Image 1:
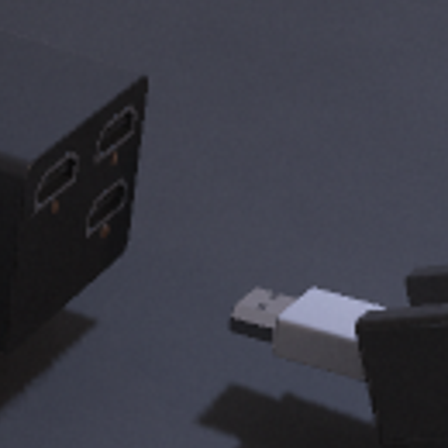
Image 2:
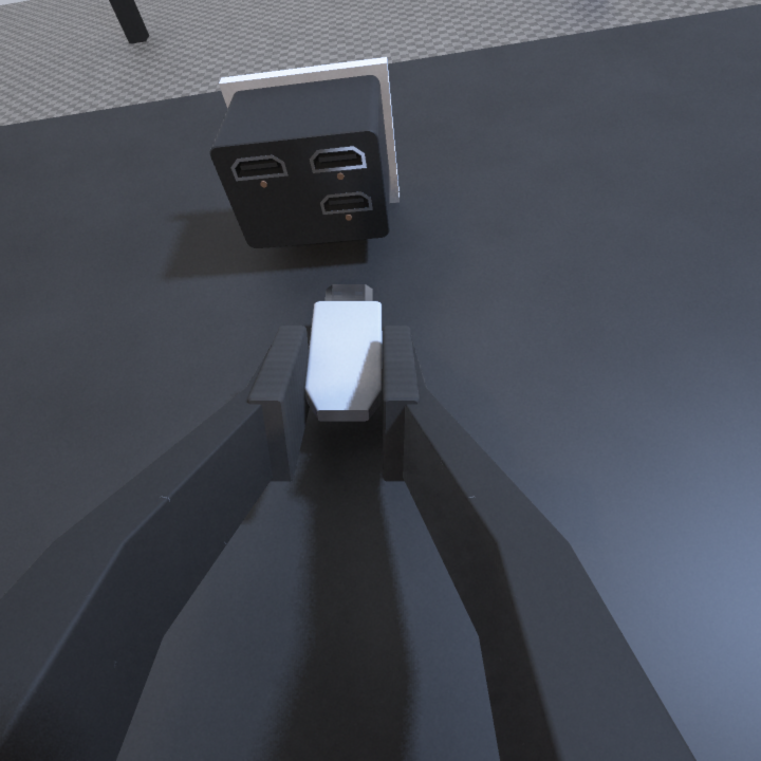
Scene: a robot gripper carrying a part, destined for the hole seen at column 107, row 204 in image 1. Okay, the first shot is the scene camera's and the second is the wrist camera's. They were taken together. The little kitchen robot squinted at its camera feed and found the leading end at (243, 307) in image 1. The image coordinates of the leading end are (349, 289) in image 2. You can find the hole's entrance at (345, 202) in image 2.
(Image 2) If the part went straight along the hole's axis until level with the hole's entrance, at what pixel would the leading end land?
(353, 231)

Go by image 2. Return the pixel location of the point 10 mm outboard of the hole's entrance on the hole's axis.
(344, 222)

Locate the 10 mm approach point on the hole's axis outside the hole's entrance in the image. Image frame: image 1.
(157, 221)

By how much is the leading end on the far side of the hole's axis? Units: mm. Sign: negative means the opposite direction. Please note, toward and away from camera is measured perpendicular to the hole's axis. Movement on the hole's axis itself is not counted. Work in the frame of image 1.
+5.9

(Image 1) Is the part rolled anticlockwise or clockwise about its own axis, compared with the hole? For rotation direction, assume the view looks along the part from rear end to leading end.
clockwise

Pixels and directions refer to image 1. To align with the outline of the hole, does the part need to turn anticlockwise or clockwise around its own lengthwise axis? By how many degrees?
7° anticlockwise

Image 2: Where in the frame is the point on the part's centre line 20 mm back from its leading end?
(346, 337)

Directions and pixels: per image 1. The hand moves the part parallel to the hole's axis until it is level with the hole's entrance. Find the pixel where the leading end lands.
(101, 258)

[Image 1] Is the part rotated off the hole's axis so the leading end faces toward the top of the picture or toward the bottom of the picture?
down

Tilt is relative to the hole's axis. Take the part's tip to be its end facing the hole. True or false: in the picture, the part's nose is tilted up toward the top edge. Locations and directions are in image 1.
False

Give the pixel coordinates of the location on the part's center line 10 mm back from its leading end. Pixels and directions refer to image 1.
(297, 322)

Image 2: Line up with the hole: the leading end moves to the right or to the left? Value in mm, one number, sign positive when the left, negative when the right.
+3.2

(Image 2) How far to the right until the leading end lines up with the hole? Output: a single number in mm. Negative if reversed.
-3.2
